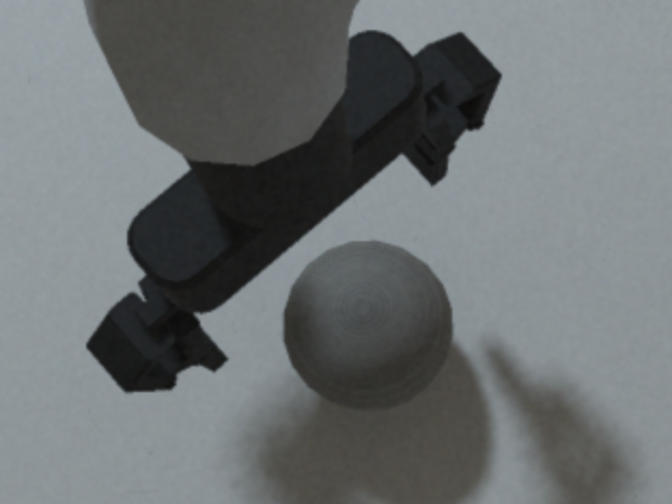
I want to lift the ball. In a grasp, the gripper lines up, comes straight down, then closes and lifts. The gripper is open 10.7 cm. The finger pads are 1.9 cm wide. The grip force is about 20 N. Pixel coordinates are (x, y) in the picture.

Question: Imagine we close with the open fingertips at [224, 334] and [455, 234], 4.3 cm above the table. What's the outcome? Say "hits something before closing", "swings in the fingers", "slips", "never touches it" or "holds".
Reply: holds
